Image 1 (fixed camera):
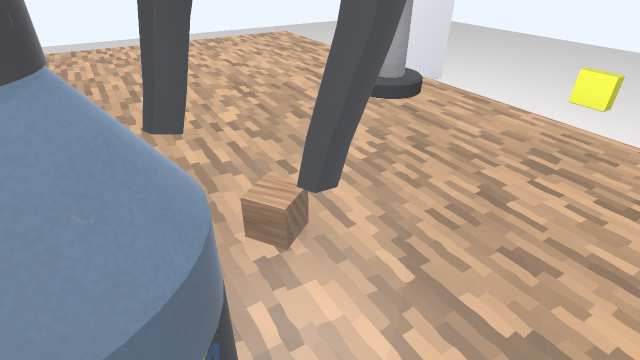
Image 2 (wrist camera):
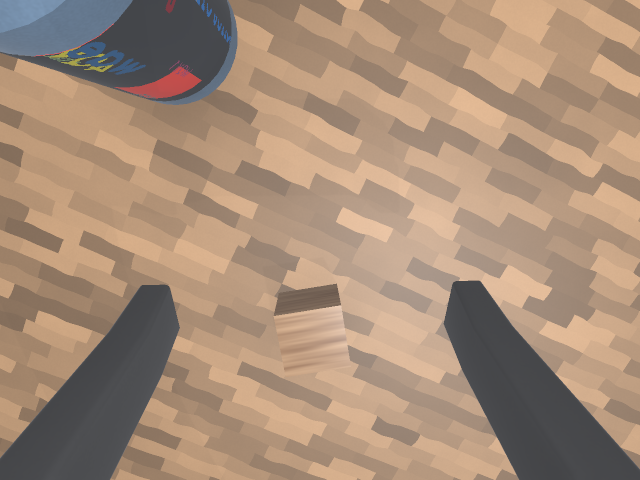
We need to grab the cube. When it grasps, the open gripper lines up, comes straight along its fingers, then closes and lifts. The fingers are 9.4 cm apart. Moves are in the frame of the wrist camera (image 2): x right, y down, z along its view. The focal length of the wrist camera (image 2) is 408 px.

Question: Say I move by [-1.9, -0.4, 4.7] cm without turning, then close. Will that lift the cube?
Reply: No.
